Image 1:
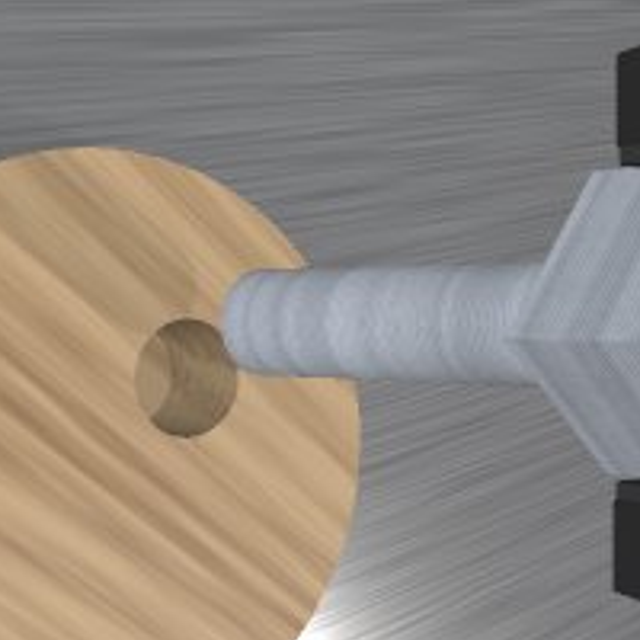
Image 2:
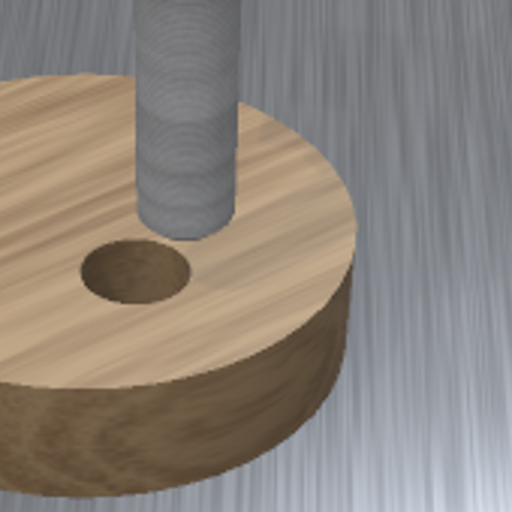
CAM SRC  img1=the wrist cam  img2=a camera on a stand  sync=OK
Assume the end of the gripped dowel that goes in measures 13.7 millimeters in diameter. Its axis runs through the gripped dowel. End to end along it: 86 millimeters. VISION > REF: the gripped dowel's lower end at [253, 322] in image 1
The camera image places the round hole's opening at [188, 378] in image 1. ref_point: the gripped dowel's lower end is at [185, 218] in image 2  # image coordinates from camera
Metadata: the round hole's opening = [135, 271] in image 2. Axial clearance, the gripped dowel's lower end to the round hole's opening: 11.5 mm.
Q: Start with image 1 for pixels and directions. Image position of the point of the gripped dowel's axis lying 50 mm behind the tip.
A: [559, 323]
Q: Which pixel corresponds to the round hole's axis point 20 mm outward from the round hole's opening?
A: [276, 383]
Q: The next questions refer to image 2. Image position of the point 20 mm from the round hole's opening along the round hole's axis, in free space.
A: [137, 148]
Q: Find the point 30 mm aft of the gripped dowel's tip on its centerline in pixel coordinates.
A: [187, 30]
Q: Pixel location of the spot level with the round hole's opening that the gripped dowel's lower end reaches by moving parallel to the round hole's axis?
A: [183, 288]
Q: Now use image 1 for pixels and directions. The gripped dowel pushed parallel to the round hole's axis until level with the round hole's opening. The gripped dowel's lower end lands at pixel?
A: [203, 321]
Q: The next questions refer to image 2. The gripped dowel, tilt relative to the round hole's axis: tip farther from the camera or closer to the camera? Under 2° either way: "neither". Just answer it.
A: Farther
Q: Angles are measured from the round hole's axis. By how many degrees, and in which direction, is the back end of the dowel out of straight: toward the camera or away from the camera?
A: 5°, toward the camera
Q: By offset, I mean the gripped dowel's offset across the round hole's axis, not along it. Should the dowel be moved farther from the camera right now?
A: Yes
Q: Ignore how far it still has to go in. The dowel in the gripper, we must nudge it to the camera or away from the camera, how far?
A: Away from the camera, 4.0 mm.
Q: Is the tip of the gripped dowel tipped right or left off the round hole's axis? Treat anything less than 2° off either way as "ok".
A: ok
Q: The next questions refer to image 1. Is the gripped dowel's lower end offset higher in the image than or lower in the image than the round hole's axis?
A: Higher
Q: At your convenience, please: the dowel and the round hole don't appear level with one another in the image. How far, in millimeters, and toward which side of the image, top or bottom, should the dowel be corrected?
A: Toward the bottom, 7.7 mm
